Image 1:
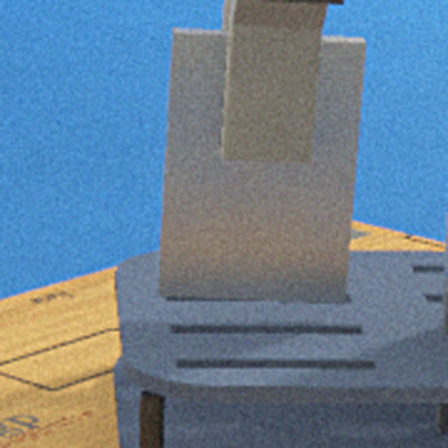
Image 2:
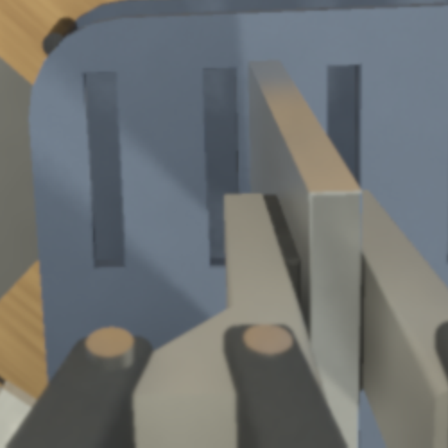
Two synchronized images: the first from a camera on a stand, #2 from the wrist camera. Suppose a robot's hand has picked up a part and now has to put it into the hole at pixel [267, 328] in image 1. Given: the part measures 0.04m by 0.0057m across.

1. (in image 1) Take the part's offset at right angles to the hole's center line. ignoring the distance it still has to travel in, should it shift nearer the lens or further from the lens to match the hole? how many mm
nearer the lens, 7.4 mm
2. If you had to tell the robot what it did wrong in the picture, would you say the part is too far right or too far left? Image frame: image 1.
I'd say it's too far left.
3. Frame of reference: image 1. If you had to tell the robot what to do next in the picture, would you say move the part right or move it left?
I'd say move it right.
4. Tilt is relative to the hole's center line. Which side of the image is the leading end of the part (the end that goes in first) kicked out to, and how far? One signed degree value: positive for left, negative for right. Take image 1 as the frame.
2°
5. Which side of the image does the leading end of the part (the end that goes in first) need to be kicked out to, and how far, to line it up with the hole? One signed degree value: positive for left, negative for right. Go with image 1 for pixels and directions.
-2°
